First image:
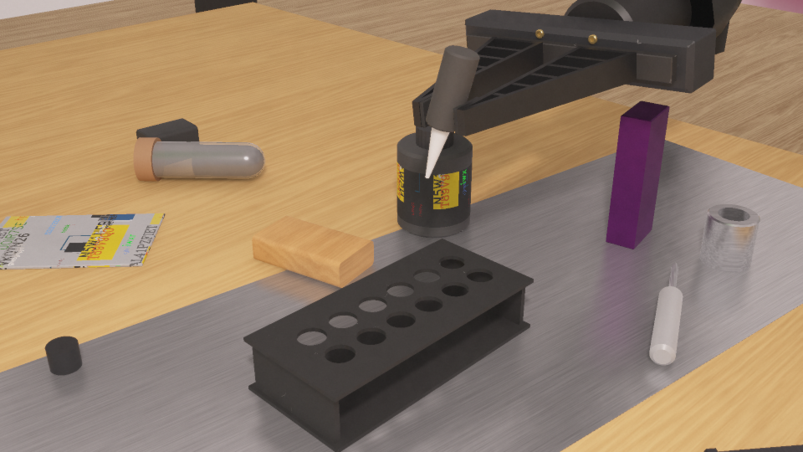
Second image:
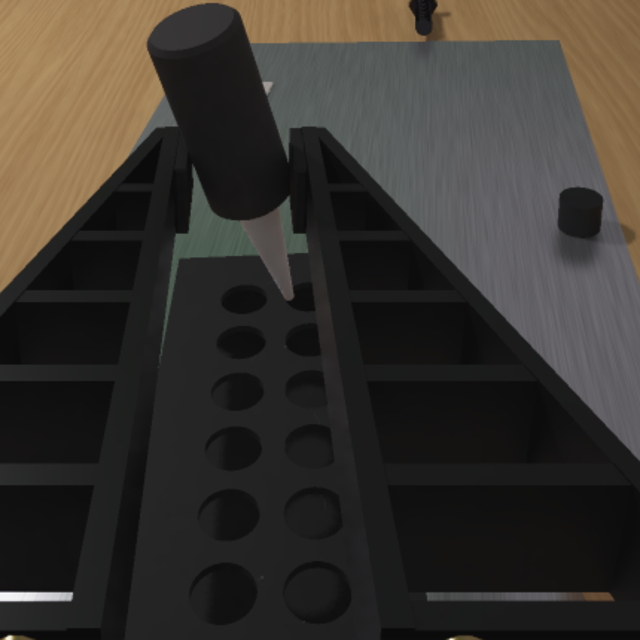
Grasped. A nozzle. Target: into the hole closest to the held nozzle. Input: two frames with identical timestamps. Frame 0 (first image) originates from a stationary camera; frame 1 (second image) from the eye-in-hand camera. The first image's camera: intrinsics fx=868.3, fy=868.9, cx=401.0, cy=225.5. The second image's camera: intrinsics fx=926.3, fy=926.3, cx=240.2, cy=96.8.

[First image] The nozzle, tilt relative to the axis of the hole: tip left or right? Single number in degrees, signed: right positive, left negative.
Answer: -14
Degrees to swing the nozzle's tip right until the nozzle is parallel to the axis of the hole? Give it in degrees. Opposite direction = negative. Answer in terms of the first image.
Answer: 14
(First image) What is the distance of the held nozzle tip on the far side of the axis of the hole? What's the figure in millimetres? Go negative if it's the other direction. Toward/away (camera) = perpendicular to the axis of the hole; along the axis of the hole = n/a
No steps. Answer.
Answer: -4
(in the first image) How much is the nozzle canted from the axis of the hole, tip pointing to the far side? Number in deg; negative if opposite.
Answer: 1
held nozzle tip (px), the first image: (427, 177)
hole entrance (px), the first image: (426, 275)
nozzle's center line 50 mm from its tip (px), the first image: (453, 84)
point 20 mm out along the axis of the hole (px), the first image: (427, 242)
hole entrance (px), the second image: (315, 512)
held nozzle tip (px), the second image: (289, 296)
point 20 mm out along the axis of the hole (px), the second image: (310, 447)
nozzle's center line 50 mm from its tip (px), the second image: (219, 103)
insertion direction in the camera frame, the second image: [0.08, 0.90, 0.42]
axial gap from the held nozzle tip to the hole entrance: 59 mm
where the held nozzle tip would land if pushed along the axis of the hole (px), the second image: (305, 501)
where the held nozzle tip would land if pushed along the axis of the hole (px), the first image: (425, 279)
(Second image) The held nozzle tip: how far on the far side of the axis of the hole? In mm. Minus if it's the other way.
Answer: 3
